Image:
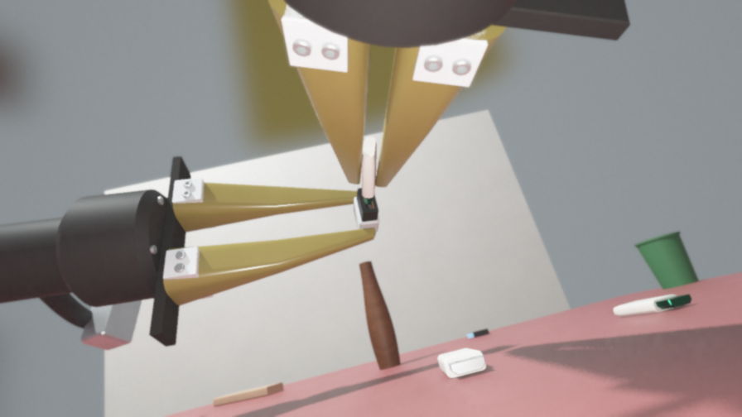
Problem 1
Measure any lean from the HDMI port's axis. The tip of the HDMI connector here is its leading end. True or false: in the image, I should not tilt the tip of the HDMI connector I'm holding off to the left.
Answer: False

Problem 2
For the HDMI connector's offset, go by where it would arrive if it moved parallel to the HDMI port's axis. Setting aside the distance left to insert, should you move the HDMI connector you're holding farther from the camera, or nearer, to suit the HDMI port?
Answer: Farther

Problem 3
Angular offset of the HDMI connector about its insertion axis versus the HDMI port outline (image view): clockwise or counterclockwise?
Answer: clockwise
